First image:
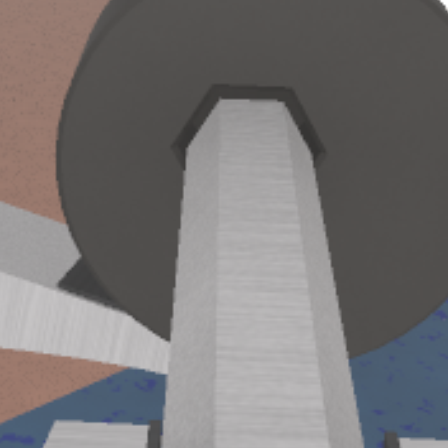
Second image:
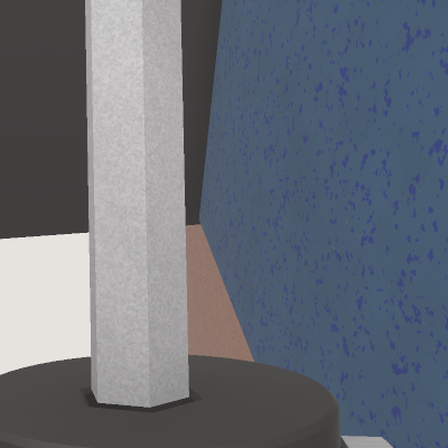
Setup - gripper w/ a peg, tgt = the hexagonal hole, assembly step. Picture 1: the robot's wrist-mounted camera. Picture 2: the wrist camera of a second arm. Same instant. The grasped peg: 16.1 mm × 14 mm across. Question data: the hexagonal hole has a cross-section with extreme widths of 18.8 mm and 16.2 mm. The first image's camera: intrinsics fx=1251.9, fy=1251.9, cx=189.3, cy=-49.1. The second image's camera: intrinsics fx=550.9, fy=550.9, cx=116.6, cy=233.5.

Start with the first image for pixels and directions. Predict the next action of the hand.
It's lined up and straight, so guide it straight in.
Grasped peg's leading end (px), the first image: (249, 151)
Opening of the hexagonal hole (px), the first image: (249, 150)
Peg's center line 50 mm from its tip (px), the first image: (258, 350)
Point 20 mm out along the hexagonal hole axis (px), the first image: (252, 214)
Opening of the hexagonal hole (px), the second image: (138, 393)
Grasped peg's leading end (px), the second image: (138, 392)
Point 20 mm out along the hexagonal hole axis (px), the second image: (136, 266)
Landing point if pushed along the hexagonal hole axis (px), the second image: (138, 393)
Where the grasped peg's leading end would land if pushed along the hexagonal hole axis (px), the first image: (249, 150)
